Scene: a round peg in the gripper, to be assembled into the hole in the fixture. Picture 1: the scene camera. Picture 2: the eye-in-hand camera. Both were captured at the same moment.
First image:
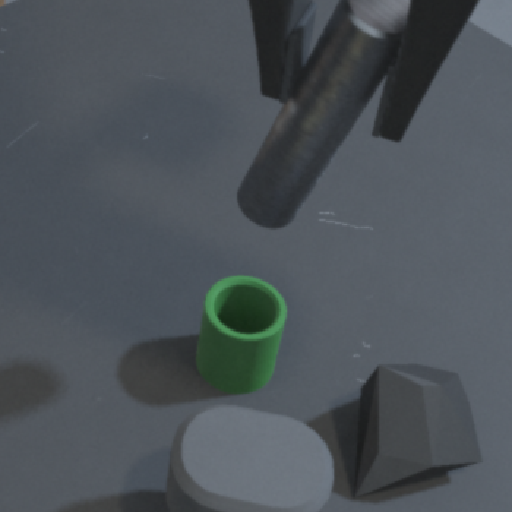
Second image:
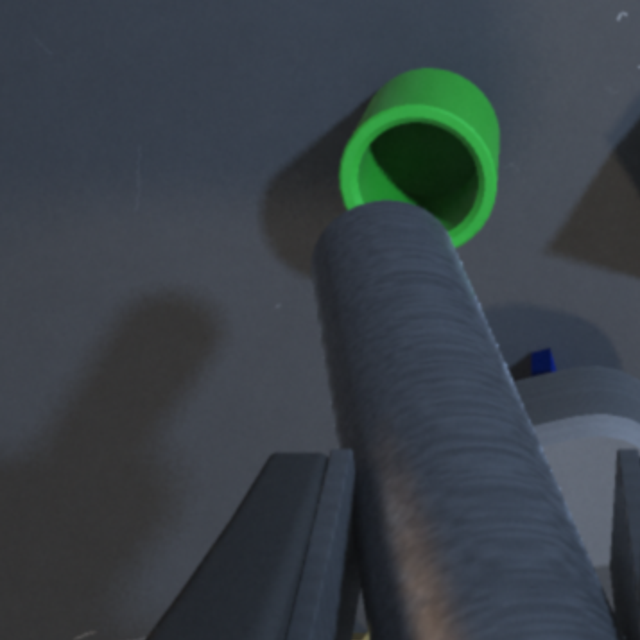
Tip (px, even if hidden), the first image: [266, 203]
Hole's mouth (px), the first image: [245, 306]
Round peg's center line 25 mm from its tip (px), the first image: [295, 153]
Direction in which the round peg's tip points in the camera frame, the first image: [-0.23, 0.57, 0.79]
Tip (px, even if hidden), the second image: [383, 263]
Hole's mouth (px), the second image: [417, 183]
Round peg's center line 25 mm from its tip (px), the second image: [413, 368]
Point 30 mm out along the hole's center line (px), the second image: [398, 250]
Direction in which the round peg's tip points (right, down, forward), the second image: [-0.24, -0.49, 0.84]
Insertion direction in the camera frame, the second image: [0.00, -0.43, 0.90]
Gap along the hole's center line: 43 mm
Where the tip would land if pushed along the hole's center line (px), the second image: [413, 165]
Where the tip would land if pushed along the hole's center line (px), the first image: [247, 299]
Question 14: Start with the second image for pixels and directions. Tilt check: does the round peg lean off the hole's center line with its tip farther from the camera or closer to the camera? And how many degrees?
0.4 degrees closer
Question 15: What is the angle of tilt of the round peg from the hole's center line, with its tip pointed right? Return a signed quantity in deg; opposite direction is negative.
-14.7
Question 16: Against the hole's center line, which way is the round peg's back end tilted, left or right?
Right
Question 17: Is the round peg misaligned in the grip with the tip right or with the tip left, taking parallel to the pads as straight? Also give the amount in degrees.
13.6 degrees left
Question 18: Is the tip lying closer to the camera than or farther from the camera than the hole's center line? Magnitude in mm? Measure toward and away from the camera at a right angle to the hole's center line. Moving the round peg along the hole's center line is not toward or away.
3 mm closer
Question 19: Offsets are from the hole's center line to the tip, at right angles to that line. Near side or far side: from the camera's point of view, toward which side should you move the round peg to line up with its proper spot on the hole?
Far side
